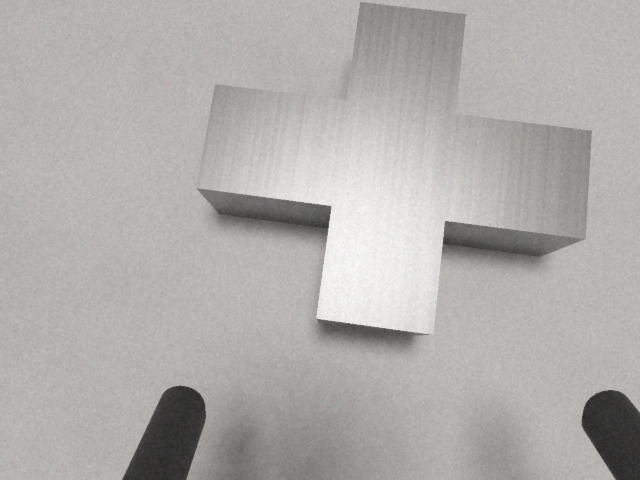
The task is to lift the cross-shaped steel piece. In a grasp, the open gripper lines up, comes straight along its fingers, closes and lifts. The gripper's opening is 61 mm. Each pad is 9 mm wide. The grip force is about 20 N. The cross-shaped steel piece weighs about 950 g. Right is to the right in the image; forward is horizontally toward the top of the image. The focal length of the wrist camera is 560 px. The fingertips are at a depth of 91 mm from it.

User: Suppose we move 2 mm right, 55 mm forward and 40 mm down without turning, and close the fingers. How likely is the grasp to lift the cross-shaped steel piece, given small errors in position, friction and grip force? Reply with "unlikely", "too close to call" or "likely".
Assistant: unlikely

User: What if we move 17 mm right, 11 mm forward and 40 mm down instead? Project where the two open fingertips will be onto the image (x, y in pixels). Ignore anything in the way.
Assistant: [314, 341] and [574, 343]

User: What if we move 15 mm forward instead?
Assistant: [209, 314] and [574, 317]

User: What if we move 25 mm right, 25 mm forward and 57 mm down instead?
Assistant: [348, 286] and [575, 287]

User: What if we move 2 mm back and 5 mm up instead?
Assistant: [199, 424] and [596, 429]

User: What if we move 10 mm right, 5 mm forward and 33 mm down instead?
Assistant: [284, 367] and [559, 370]

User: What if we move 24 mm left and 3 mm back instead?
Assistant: [61, 430] and [436, 434]
